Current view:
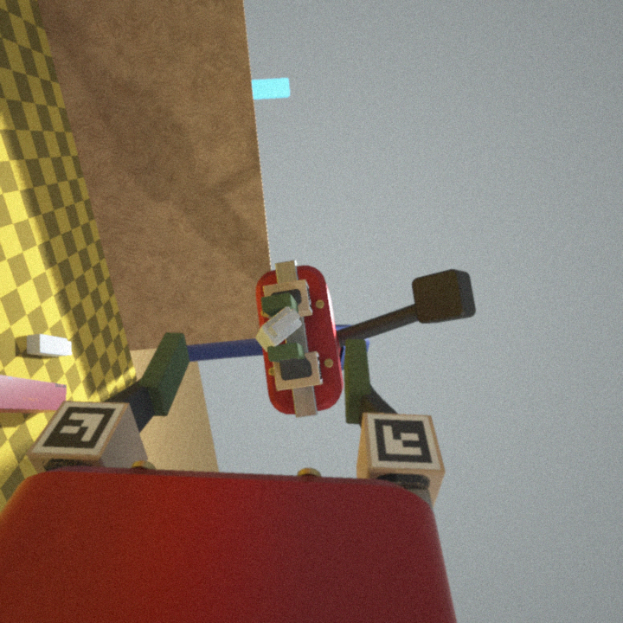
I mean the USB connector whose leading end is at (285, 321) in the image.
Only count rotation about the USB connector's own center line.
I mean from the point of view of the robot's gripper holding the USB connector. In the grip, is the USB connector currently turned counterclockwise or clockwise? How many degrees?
32° clockwise
